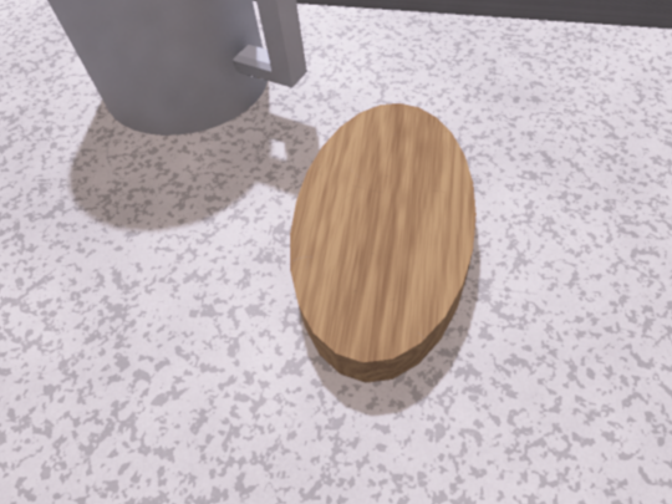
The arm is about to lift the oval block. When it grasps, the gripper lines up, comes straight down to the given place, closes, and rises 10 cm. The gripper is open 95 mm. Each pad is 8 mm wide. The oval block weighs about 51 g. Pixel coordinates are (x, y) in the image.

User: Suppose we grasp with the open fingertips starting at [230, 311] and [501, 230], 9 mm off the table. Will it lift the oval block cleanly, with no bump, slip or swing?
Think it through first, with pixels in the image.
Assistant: Way in: clear.
The fingers overlap it by 6 mm from their tips.
Width at the pads: 65 mm
Once gripped, the pads press on it about 15° from head-on.
Weight: about 51 g
Center of mass: [385, 221], 20 mm horizontally from the middle of where it's gripped
The pads can hold that.
Answer: Yes.
